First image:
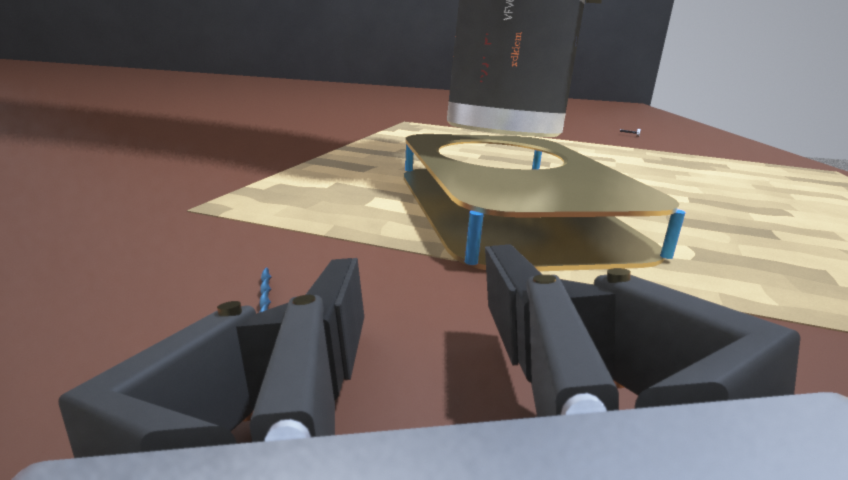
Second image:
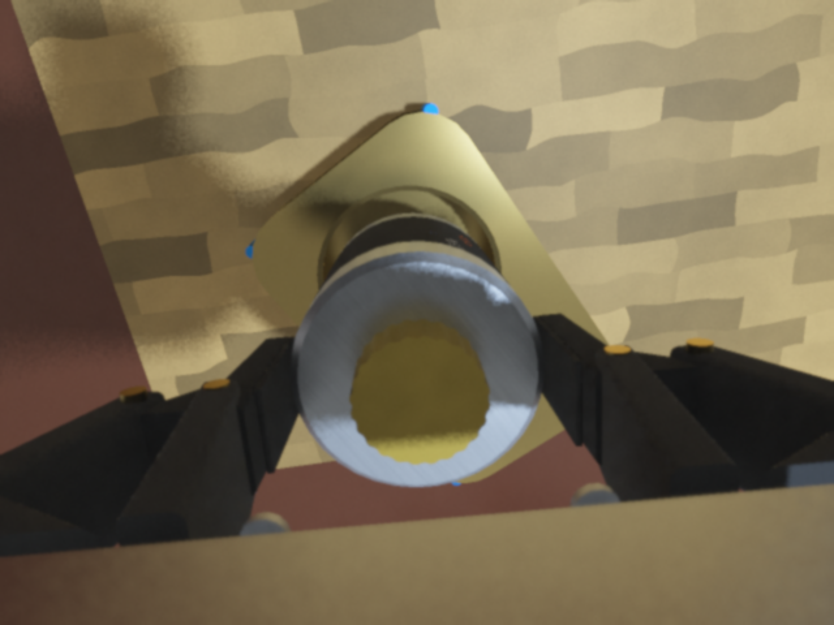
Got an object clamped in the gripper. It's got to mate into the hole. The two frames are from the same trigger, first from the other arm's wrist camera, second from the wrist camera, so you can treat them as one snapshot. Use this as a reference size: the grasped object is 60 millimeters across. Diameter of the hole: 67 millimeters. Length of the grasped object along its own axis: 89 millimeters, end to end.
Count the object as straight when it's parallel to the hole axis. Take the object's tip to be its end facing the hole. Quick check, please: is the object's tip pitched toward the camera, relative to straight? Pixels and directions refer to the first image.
Yes
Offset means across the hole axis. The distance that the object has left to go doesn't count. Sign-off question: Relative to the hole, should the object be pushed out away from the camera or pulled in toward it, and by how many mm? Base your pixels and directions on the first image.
Out away from the camera, 2 mm
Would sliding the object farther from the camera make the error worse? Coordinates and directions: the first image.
No
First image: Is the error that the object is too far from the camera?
No
